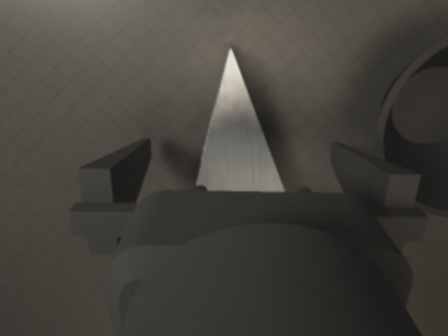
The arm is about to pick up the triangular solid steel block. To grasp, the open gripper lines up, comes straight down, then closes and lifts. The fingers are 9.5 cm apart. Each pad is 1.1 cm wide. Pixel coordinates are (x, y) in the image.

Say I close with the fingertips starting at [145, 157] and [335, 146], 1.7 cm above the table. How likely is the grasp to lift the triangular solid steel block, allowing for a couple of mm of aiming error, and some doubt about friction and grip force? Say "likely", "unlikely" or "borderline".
borderline
